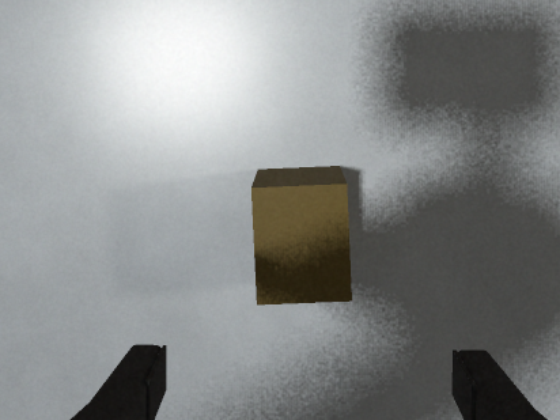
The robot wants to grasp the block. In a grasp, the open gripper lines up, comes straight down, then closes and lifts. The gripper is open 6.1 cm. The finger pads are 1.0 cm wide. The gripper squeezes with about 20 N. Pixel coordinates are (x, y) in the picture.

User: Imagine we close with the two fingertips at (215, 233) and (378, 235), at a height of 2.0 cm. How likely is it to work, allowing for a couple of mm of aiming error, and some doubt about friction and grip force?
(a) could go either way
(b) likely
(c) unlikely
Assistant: b
